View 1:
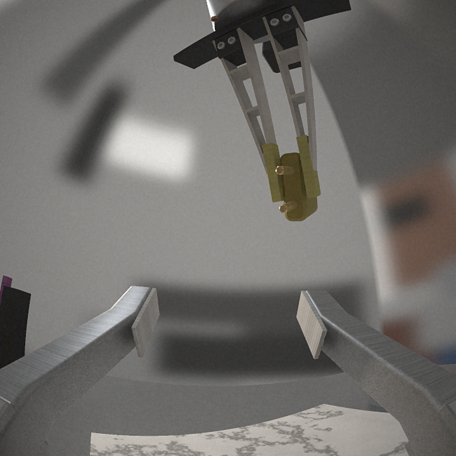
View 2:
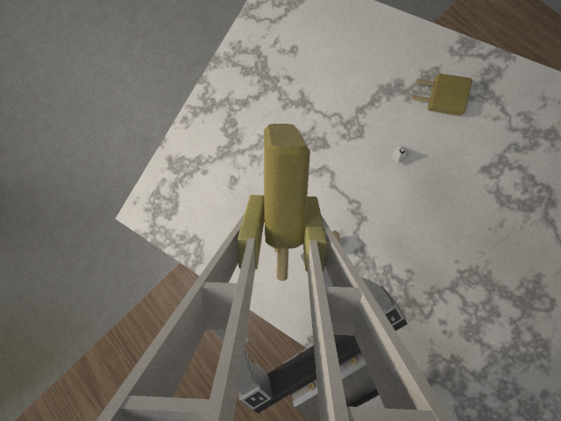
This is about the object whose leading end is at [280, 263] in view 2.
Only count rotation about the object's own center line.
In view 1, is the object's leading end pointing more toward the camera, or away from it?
toward

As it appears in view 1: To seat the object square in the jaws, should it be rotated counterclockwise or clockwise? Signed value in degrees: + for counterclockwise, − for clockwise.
5
